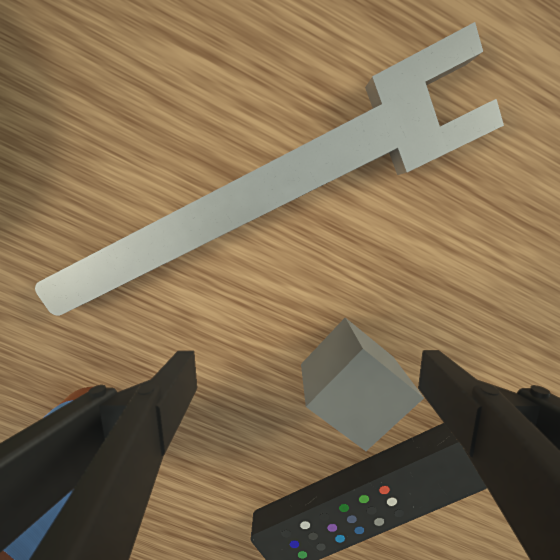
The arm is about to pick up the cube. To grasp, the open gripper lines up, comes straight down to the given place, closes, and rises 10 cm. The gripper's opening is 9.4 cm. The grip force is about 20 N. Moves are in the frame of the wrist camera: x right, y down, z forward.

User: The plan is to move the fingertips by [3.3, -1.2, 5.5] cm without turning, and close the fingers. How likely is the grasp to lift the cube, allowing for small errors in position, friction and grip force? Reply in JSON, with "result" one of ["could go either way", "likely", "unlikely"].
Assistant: {"result": "unlikely"}

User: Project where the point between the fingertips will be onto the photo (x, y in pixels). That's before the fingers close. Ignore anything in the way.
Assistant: [353, 321]

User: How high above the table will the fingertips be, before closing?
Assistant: 1.6 cm

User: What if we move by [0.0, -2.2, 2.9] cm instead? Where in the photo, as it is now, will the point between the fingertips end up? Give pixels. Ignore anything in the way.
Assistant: [302, 311]

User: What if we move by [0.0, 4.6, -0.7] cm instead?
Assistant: [309, 492]
